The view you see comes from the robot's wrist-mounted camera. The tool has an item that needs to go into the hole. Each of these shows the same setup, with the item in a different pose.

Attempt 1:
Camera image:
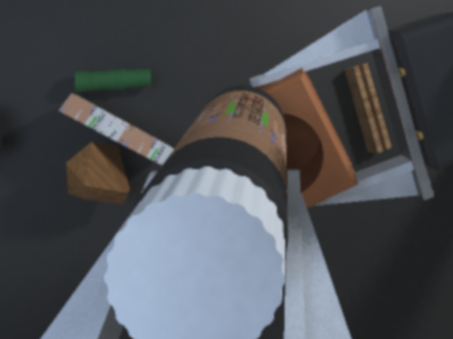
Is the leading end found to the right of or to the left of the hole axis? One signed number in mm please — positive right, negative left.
-20

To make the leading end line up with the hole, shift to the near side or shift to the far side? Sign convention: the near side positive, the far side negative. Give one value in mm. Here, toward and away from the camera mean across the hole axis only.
-10
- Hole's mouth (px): (279, 155)
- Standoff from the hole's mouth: 1 mm

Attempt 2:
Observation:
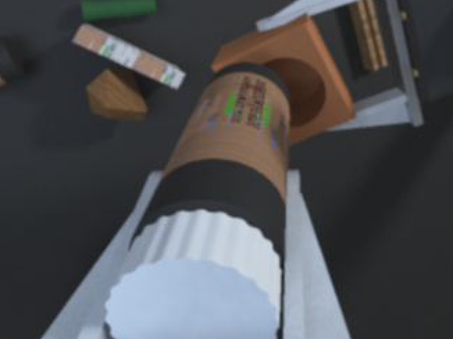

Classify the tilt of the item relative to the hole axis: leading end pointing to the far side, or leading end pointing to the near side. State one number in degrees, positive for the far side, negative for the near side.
0

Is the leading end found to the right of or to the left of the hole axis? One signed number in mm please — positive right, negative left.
-18

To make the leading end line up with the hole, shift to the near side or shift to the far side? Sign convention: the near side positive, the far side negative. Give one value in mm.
-6
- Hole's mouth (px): (285, 94)
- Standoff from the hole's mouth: 20 mm

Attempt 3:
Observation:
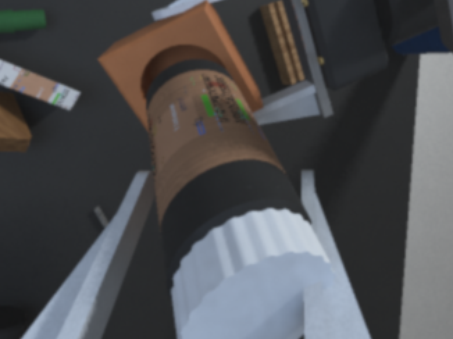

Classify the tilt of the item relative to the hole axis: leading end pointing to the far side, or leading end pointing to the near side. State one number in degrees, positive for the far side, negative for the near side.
-6

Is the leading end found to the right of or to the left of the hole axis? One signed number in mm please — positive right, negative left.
3
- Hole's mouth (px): (186, 86)
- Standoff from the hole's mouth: 13 mm
